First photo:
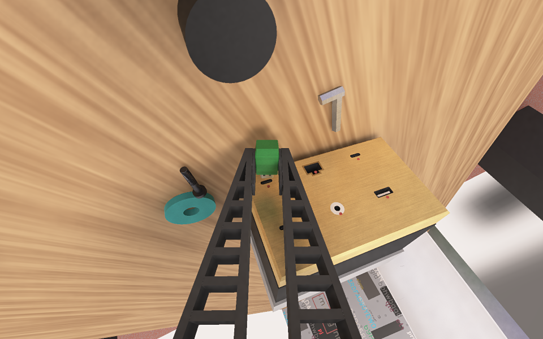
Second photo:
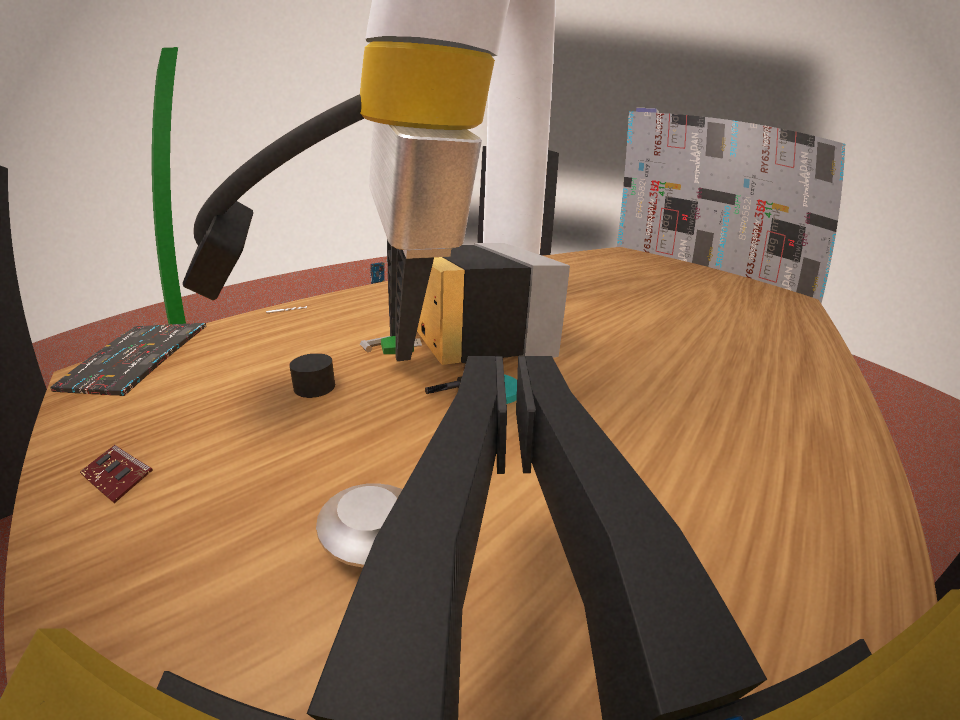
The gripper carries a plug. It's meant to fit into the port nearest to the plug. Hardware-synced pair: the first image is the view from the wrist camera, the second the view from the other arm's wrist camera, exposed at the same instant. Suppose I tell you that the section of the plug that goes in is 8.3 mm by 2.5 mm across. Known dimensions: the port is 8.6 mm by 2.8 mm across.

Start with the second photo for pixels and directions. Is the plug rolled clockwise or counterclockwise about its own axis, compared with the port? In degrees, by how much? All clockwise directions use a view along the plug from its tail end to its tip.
Clockwise, 20 degrees
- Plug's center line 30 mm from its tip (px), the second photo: (383, 346)
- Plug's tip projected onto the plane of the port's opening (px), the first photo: (267, 186)
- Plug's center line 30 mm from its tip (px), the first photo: (267, 145)
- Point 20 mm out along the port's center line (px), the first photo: (266, 163)

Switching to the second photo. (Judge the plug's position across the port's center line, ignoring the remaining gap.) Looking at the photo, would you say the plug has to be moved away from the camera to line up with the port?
Yes

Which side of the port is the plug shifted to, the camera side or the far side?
The camera side, 3 mm.
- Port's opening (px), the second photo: (434, 344)
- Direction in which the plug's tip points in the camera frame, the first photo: [-0.02, 0.60, 0.80]
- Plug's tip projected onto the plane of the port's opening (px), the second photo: (435, 340)
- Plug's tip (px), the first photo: (267, 176)
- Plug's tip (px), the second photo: (420, 342)
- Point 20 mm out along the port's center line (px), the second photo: (410, 347)
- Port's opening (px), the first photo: (266, 181)

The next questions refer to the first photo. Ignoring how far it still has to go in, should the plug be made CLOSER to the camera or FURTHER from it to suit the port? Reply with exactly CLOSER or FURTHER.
FURTHER

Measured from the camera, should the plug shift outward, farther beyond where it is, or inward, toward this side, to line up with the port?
Outward
